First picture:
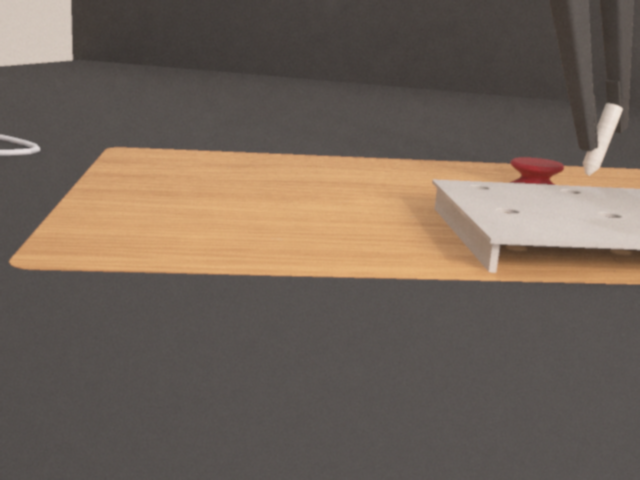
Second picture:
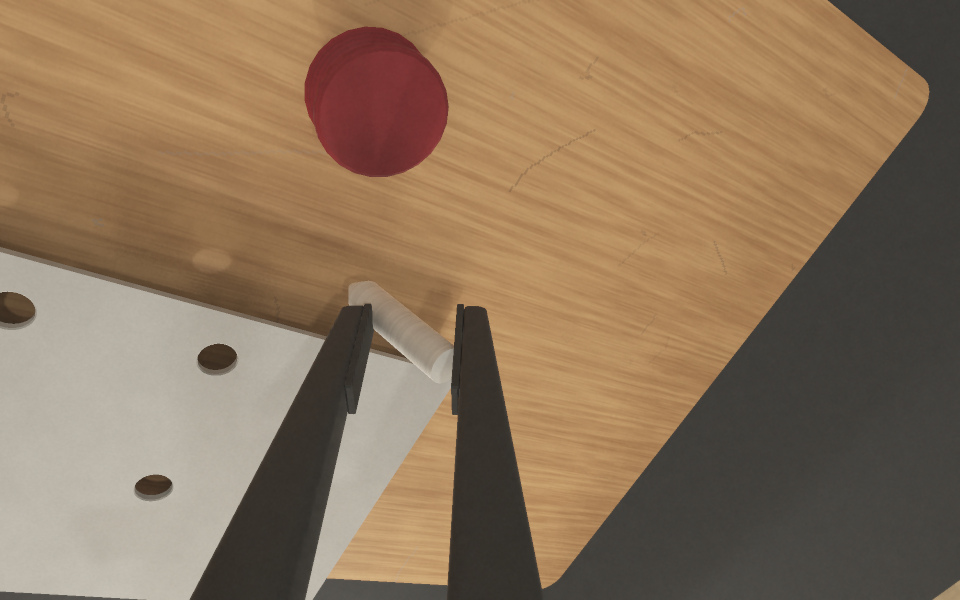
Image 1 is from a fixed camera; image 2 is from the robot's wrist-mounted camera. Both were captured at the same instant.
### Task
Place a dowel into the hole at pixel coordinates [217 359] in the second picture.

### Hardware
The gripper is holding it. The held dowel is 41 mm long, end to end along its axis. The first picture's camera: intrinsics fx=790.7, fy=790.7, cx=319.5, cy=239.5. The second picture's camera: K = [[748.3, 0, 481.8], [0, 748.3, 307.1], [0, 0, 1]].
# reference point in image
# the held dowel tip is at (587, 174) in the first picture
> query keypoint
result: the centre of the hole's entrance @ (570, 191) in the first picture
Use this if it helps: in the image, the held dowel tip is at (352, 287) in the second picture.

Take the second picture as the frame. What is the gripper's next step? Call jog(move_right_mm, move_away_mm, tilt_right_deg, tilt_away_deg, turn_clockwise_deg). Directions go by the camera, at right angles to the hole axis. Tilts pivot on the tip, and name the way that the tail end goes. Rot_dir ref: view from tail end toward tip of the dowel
jog(-37.8, 15.8, -21, -2, 0)
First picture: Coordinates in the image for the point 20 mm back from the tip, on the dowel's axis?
(600, 141)
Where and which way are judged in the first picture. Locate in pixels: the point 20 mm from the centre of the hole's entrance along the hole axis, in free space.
(576, 153)
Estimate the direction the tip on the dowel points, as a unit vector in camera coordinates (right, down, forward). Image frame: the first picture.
[-0.35, 0.93, 0.07]
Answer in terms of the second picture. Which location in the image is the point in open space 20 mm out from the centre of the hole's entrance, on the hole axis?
(222, 409)
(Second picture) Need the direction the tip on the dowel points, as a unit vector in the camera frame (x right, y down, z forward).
[-0.64, -0.46, 0.61]
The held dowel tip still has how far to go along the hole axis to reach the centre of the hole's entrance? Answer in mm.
2.8 mm
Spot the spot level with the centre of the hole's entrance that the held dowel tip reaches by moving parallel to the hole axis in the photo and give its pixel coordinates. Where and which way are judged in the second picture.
(350, 281)
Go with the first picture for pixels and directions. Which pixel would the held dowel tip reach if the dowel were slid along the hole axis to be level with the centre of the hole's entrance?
(586, 179)
